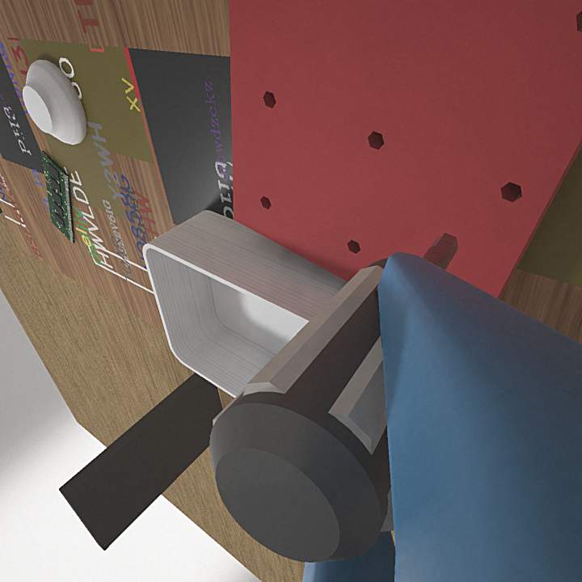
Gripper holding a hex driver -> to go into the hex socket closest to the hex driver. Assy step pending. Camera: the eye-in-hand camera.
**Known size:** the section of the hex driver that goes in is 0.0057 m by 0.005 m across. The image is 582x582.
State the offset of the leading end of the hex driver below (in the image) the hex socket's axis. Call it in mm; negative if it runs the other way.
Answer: -0.3
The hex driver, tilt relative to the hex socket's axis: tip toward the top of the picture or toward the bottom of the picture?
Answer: down
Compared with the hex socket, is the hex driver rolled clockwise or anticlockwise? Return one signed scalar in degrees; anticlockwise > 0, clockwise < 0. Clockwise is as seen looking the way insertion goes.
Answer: 0
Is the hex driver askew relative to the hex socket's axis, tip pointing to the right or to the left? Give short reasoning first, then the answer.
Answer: Tip at (447, 243)
50 mm back along its center line: (381, 342)
If it were straight, that would be at (332, 372)
The difference has a component of 42.6 px to the right
At about 5.84 px/mm, that's 42.6 / 5.84 = 7.3 mm
Its back end leans asin(7.3 / 50) = 8° that way, so its tip points to the left
Answer: left
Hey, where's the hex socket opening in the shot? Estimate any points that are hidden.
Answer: (511, 192)
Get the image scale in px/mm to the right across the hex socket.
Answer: 3.7
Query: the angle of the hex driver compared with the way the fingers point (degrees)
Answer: 28
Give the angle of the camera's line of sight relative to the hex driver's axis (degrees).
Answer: 21
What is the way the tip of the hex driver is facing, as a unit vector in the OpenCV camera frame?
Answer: [0.47, -0.39, 0.79]
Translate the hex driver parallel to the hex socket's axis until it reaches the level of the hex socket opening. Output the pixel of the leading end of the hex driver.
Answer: (497, 187)
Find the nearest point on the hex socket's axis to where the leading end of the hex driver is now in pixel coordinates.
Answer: (462, 250)
